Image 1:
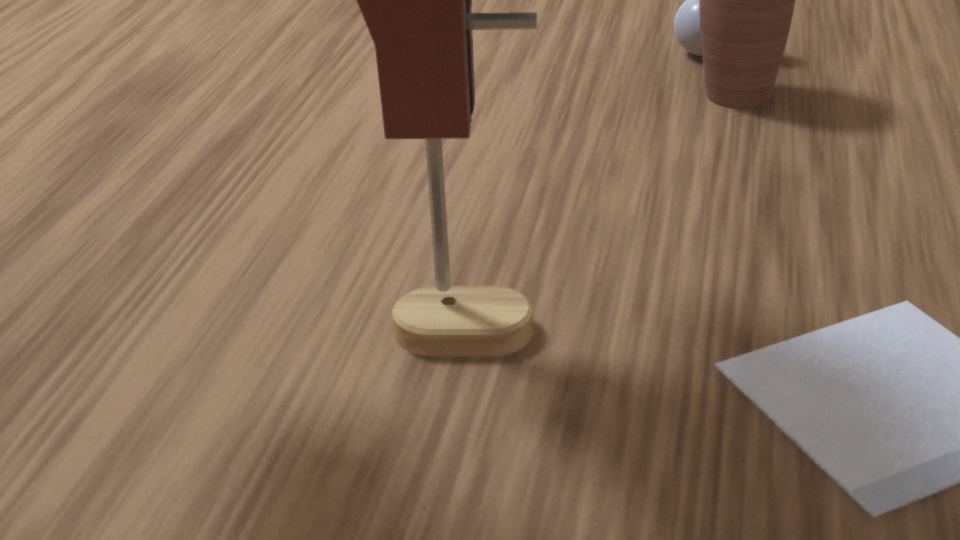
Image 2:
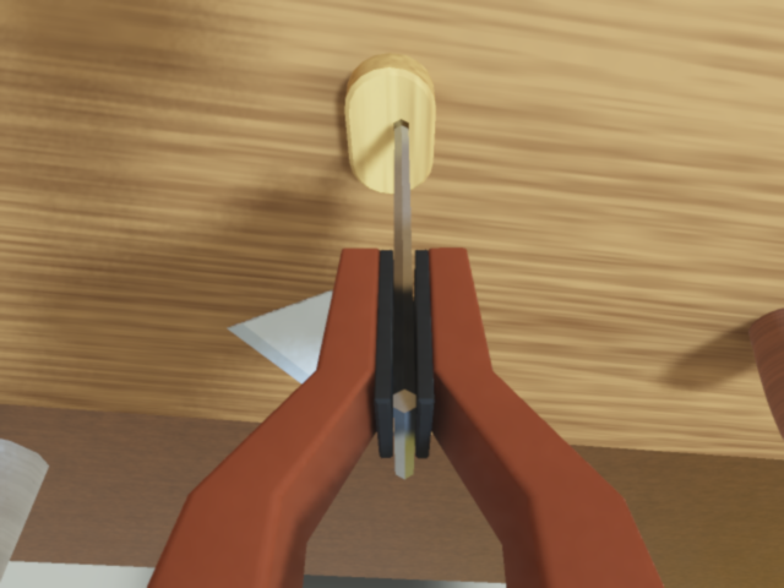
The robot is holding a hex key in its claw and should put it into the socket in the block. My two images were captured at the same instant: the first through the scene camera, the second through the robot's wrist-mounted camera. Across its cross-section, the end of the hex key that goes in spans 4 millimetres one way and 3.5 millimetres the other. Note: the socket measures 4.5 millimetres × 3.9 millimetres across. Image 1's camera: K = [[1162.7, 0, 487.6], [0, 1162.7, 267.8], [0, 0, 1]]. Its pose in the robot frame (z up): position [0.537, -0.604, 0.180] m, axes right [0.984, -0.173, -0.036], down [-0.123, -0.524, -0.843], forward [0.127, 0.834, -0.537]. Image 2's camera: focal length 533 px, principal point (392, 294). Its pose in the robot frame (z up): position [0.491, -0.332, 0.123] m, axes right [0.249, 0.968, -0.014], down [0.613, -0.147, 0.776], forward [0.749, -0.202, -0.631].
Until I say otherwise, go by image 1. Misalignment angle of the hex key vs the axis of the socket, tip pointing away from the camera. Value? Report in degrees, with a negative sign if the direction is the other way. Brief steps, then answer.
If it were straight, the hex key would be seen about 57° from end-on
It's seen about 57° from end-on
Its back end leans 57 - 57 = 0°
=> 0
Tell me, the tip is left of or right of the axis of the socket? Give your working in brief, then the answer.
Tip at (443, 288), socket at (448, 301)
Gap along the axis ≈ 4.0 mm
Pushed straight in, it lands at (444, 300)
Its miss has a component of 4.3 px left
Scale that way ≈ 3.78 px/mm
Offset = 4.3 / 3.78 = 1.1 mm
=> Left
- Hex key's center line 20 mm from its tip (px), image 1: (439, 222)
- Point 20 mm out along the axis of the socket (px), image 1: (444, 236)
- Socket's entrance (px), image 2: (401, 126)
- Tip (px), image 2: (401, 132)
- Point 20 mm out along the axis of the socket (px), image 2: (400, 178)
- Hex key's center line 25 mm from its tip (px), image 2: (402, 201)
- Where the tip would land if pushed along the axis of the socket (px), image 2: (401, 122)
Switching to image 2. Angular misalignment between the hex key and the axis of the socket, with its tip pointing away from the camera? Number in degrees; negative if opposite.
0
